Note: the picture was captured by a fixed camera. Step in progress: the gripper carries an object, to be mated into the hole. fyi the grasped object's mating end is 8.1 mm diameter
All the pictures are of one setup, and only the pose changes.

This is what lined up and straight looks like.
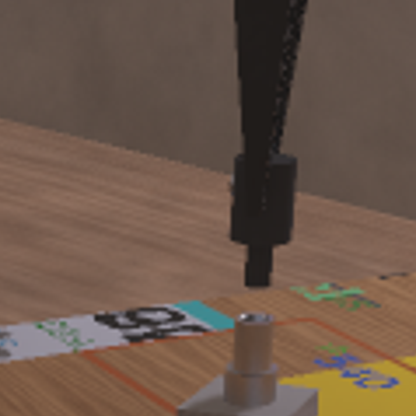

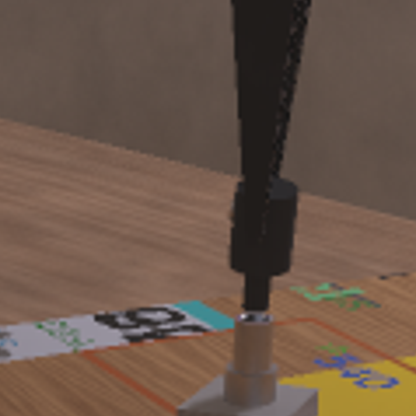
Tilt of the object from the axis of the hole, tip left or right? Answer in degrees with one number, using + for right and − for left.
-1.8

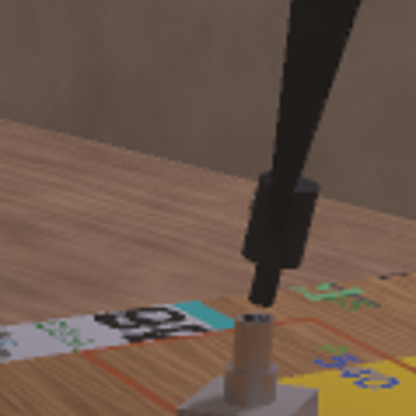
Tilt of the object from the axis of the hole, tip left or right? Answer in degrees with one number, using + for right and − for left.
-9.1

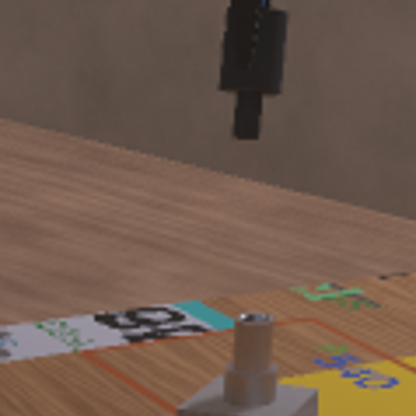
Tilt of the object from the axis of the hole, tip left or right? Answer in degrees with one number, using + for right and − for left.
-1.4

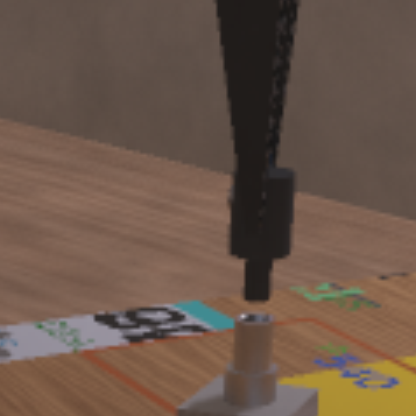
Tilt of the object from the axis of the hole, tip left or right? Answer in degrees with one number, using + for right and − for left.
0.3

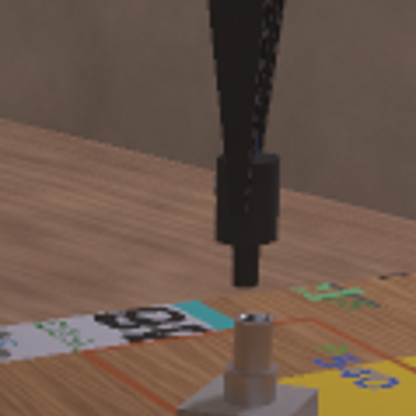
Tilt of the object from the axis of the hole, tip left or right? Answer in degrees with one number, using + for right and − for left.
2.2

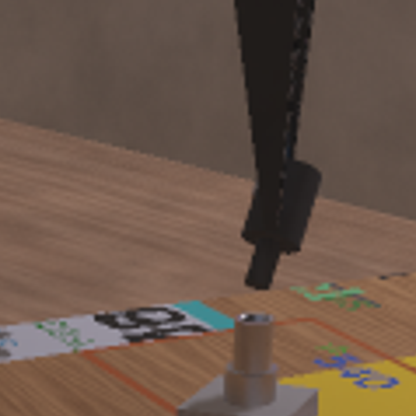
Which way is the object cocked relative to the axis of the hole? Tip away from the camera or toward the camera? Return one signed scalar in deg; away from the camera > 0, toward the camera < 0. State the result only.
-32.0
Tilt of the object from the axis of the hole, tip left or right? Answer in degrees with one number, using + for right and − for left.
-13.2

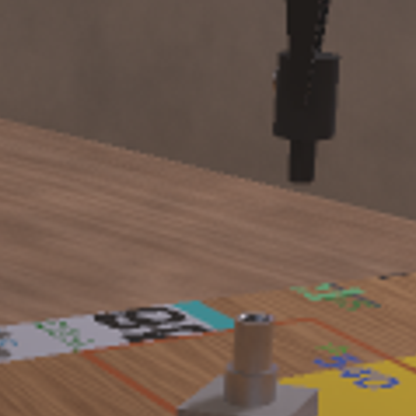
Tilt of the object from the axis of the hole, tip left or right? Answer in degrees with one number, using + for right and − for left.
0.2
